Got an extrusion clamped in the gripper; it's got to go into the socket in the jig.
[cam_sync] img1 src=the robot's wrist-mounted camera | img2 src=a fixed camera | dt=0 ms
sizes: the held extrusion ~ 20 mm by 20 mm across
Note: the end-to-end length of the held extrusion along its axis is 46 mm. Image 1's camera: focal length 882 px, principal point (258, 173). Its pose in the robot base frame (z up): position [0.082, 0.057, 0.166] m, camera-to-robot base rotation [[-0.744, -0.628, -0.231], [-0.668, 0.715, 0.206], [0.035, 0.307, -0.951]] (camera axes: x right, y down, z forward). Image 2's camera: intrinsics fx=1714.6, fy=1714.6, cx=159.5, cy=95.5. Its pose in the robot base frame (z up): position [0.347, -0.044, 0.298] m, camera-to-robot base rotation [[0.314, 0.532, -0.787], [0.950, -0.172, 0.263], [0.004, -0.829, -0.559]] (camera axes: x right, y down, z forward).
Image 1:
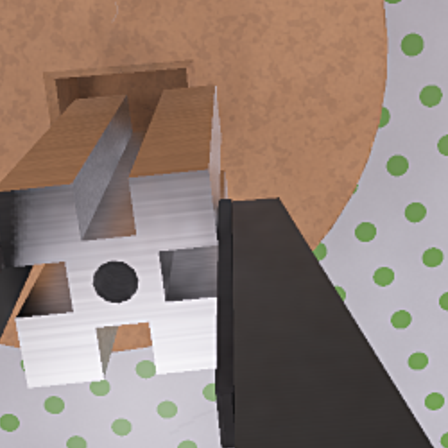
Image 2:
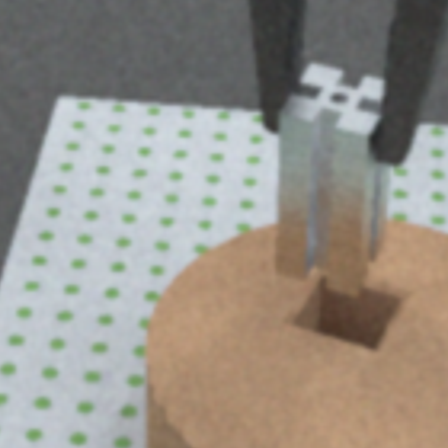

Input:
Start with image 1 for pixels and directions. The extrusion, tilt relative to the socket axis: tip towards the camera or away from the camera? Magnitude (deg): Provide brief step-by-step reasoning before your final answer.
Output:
Tip at (154, 159)
30 mm back along its center line: (133, 226)
If it were straight, that would be at (134, 237)
The difference has a component of 10.5 px towards the camera
At about 8.26 px/mm, that's 10.5 / 8.26 = 1.3 mm
Its rear end leans asin(1.3 / 30) = 2° that way, so its tip points away from the camera
Final answer: 2° away
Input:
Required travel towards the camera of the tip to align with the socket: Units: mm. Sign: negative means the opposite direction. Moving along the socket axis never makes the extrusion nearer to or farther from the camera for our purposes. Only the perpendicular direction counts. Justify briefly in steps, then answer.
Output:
Image 1: tip at (154, 159), socket at (127, 138)
Image 2: tip at (330, 258), socket at (348, 307)
Let g be the gap along the axis, d the offset away from image 1's camera, and s the offset to the right in image 1
s ≈ 4.8 mm
In image 1 it looks 1.4 mm out along the axis: 0.29 g + 0.96 d - 0.06 s = 1.4
In image 2 it looks 10.8 mm out along the axis: 0.76 g + 0.49 d + 0.43 s = 10.8
Solving: g = 12.9 mm, d = -2.1 mm
Final answer: -2.1
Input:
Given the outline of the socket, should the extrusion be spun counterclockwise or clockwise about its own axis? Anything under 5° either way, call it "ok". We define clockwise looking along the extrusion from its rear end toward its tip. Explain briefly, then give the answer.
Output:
Across its tip, its midline runs from (86, 167) to (223, 152)
Matched to the socket, that would run from (85, 165) to (223, 153)
So it's rolled about 1° counterclockwise
Final answer: ok
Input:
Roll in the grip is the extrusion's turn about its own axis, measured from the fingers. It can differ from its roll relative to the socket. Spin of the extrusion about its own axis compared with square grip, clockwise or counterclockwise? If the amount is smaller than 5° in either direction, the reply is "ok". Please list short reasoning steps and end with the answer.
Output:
Across its tip, its midline runs from (86, 167) to (223, 152)
Square in the fingers, that would run from (85, 165) to (223, 154)
So it's rolled about 1° counterclockwise
Final answer: ok
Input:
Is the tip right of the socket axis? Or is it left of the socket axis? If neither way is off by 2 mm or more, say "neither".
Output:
Right
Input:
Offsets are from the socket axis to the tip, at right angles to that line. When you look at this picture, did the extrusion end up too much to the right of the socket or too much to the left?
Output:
right
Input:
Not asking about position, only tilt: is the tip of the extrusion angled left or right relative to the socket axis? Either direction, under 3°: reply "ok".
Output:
ok
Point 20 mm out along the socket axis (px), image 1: (112, 178)
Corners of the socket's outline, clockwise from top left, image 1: (53, 80), (185, 69), (198, 194), (72, 205)
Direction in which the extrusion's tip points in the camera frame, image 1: [-0.03, -0.26, 0.96]
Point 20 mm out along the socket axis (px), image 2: (353, 240)
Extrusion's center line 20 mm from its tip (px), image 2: (334, 192)
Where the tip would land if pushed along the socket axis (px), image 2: (327, 300)
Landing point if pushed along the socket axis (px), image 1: (160, 135)
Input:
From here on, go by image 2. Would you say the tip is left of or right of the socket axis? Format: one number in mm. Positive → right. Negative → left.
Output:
-5.1
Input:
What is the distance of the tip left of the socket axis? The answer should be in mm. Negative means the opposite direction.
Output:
+5.1
